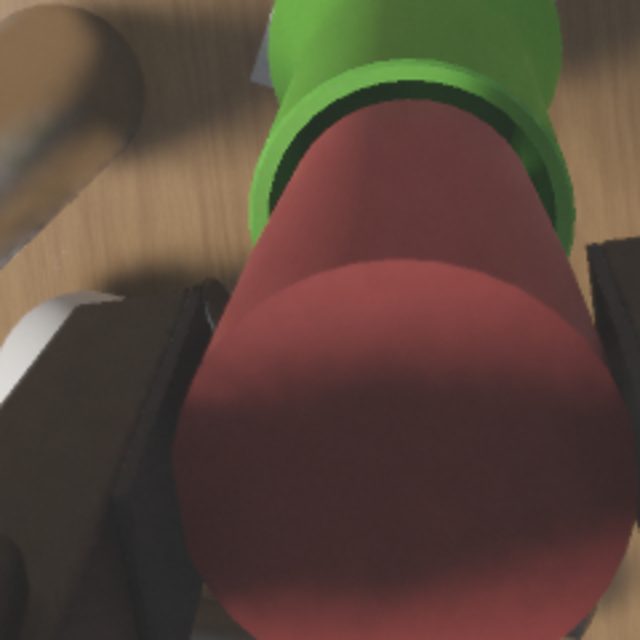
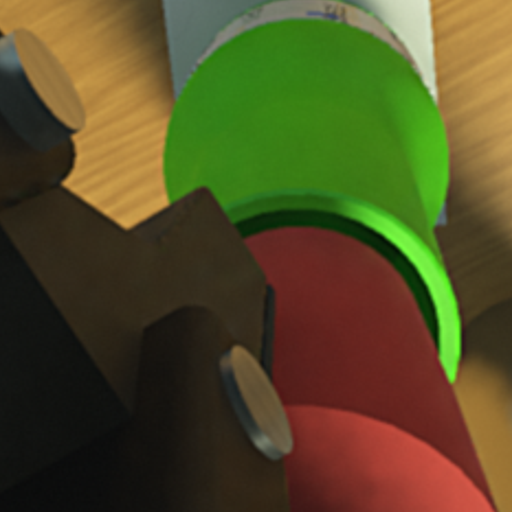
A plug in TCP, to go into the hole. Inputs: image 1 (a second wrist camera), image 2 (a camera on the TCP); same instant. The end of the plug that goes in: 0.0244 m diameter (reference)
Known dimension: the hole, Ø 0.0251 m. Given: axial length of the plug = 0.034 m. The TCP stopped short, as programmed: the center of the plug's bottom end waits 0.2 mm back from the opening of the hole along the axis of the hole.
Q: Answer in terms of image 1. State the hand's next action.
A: It's lined up and straight, so slide it straight in.
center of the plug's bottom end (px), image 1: (411, 220)
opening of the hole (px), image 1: (411, 219)
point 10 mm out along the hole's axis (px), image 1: (410, 274)
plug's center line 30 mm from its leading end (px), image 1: (405, 440)
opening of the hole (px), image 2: (300, 342)
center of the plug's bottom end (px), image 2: (300, 343)
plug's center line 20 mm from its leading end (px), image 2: (297, 474)
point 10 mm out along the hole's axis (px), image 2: (298, 399)
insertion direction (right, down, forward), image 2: [0.03, -0.18, 0.98]
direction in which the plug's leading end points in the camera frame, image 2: [0.03, -0.18, 0.98]
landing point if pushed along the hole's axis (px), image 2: (300, 342)
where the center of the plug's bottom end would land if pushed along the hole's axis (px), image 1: (411, 219)
